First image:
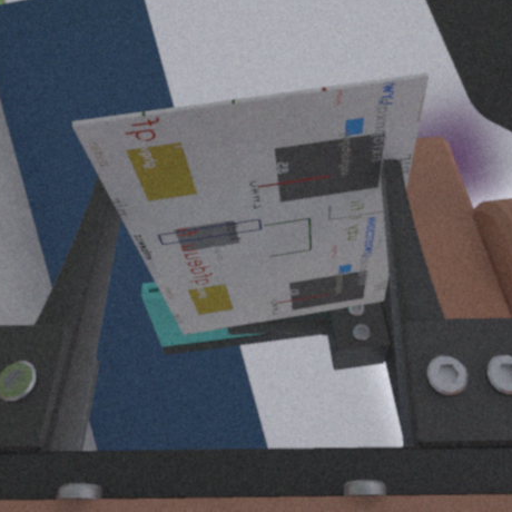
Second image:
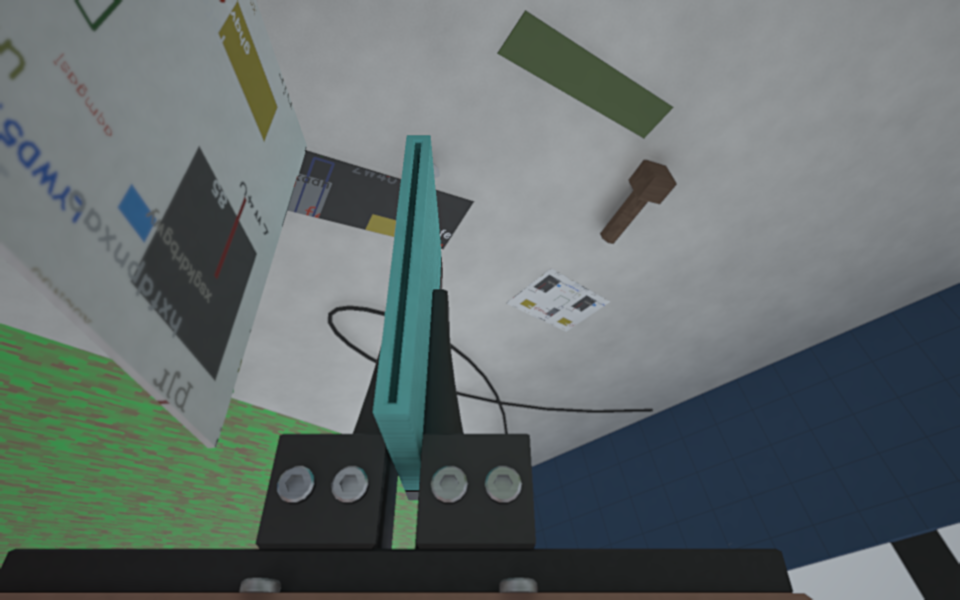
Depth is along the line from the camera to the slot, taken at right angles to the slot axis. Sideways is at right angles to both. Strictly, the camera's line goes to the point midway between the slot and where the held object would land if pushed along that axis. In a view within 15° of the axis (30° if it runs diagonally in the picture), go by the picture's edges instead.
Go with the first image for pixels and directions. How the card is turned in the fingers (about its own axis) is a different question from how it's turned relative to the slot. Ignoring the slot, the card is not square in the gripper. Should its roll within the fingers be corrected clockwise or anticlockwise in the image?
Clockwise
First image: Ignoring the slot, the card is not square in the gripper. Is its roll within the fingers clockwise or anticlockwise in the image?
Anticlockwise
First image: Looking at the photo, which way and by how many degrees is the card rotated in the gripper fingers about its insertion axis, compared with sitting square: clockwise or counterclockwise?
counterclockwise, 9°
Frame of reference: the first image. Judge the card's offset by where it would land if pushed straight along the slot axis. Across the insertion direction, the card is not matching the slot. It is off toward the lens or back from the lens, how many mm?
Toward the lens, 17.0 mm.
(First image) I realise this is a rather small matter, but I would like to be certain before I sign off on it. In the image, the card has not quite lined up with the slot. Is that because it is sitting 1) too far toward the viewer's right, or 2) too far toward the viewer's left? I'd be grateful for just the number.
1
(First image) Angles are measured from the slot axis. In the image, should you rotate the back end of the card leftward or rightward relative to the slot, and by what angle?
Rightward, 3°
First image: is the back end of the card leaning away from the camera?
no
